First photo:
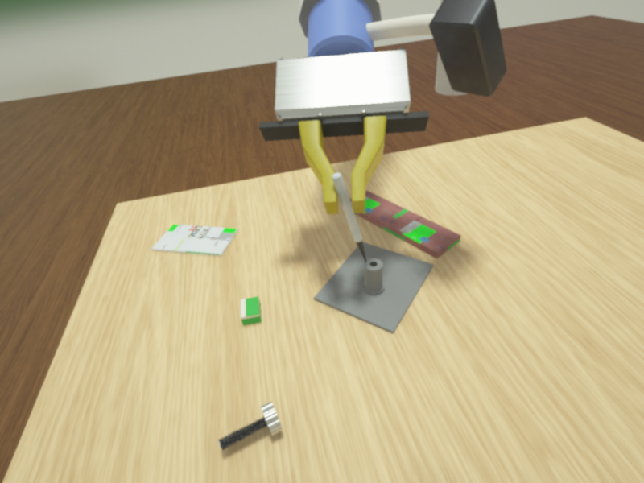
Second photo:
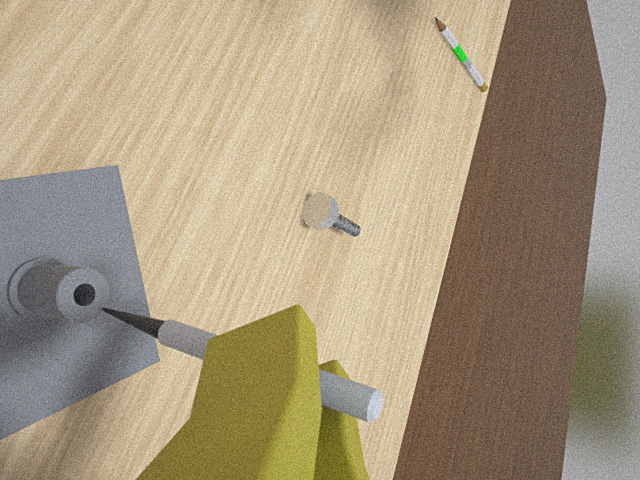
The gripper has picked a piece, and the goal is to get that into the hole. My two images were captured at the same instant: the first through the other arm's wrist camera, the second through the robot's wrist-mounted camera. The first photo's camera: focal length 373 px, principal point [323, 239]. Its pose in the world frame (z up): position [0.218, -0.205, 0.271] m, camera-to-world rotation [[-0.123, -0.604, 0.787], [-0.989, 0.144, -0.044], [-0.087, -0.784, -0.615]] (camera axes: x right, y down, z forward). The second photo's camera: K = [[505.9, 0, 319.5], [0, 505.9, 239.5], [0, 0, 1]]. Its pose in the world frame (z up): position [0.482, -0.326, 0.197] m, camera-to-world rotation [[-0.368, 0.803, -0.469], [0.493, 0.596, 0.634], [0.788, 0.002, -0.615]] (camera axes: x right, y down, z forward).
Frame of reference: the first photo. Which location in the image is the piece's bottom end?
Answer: [366, 262]
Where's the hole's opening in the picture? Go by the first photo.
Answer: [373, 264]
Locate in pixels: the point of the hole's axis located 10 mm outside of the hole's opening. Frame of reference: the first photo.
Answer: [373, 255]
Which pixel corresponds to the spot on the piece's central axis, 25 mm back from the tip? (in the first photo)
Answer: [358, 240]
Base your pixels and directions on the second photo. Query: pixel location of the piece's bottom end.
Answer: [103, 309]
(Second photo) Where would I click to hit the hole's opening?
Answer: [84, 294]
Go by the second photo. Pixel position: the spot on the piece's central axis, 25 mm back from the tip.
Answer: [165, 331]
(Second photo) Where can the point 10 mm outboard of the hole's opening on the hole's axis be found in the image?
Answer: [102, 297]
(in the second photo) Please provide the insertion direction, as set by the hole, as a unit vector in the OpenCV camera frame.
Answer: [-0.79, 0.00, 0.62]
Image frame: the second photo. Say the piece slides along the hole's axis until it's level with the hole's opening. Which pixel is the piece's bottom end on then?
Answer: [99, 308]
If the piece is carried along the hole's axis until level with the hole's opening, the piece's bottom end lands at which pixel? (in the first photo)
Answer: [366, 264]
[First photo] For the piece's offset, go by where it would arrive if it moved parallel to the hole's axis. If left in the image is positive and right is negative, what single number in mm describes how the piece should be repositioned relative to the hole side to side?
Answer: -6.2 mm
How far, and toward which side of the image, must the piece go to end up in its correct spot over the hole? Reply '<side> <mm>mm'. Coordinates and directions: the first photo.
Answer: right 6.2mm
